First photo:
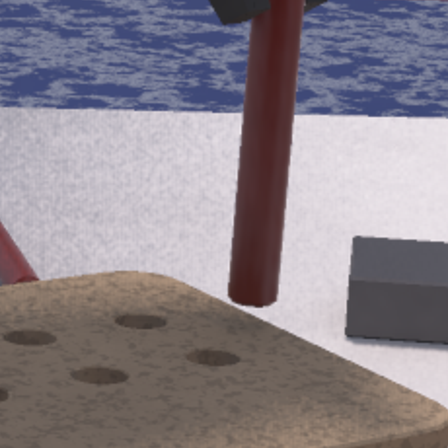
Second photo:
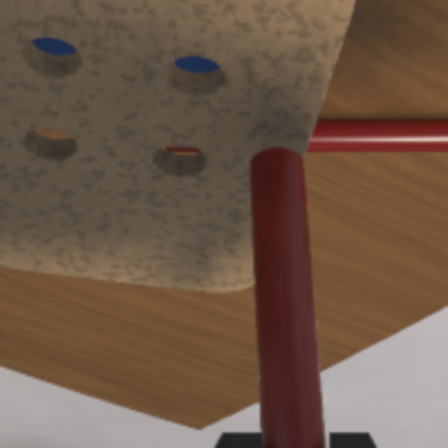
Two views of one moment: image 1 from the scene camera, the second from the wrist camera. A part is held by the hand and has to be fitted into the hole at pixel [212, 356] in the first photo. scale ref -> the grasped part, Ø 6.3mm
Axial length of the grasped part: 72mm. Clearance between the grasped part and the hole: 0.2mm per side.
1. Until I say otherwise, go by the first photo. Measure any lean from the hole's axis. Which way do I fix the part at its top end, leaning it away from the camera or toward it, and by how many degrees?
Toward the camera, 3°
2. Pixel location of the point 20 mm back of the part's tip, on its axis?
(266, 143)
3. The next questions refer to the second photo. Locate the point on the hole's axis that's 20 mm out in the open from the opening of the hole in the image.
(168, 306)
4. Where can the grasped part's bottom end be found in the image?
(276, 160)
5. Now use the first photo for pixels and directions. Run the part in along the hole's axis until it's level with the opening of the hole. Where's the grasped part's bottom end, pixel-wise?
(250, 329)
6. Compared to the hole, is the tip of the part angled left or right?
Left.
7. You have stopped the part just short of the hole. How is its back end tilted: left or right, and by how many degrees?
Right, 2°
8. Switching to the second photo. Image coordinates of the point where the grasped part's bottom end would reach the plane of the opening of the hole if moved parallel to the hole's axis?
(276, 136)
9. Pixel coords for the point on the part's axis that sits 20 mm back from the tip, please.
(285, 311)
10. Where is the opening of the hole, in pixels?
(180, 161)
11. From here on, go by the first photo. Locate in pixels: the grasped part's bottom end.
(252, 302)
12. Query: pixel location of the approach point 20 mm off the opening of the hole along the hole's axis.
(221, 195)
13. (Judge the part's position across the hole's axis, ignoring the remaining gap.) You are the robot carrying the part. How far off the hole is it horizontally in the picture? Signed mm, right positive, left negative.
+4 mm
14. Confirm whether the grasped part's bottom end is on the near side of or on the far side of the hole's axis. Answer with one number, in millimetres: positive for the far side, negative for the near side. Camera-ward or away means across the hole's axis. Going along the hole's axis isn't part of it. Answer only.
12
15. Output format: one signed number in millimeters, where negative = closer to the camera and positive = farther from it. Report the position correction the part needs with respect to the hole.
-12
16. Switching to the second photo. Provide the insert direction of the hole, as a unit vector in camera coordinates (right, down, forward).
[0.00, -0.73, 0.68]
